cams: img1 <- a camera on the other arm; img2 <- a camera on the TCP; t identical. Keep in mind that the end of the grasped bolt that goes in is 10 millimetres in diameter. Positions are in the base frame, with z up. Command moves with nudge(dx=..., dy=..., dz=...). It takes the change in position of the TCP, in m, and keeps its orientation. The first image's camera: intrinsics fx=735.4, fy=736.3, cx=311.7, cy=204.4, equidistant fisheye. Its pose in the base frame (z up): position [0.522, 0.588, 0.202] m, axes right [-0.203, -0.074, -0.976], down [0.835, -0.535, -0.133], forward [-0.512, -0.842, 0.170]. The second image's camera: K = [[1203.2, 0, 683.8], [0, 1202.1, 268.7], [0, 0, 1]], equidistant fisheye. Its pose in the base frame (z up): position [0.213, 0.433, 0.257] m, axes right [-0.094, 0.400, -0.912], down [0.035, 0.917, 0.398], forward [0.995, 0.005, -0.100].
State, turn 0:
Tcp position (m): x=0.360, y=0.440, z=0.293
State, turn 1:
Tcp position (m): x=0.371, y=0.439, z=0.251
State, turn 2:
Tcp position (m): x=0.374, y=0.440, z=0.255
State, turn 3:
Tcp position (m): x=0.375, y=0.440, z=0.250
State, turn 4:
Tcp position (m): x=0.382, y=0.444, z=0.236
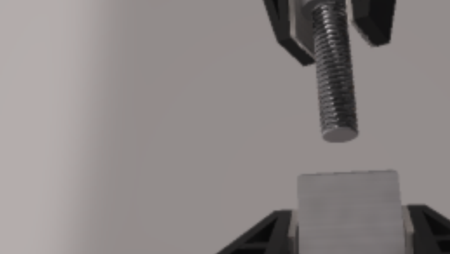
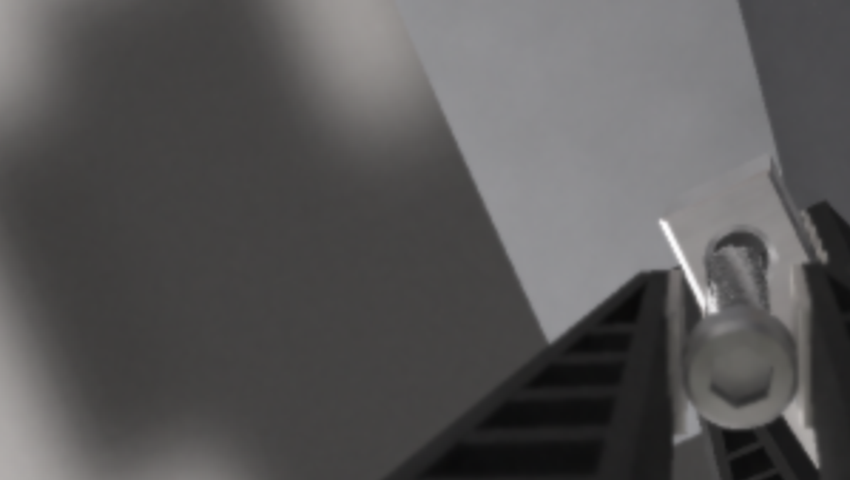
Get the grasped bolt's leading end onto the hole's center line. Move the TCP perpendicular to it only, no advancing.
nudge(dx=0.000, dy=0.002, dz=0.000)

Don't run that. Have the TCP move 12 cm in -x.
nudge(dx=-0.120, dy=0.000, dz=0.000)
